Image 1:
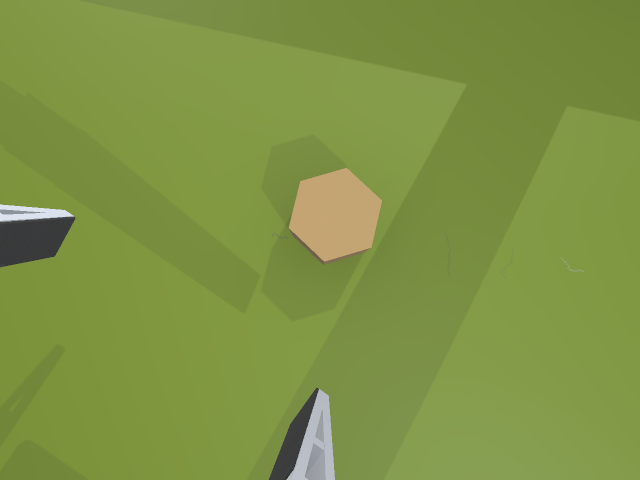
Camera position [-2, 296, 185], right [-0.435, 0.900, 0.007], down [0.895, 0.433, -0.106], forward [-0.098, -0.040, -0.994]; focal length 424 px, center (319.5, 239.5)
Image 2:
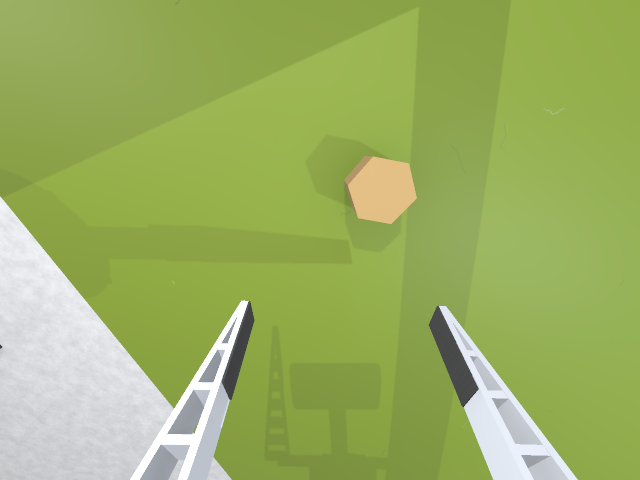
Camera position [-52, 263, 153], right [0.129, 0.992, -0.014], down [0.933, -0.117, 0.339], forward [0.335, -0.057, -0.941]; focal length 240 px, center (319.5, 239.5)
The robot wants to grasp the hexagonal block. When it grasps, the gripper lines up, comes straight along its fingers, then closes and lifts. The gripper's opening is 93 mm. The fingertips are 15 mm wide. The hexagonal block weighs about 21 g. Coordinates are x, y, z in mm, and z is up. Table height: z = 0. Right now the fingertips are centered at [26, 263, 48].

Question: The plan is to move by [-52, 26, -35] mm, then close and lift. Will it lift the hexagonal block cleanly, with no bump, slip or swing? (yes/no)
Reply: yes
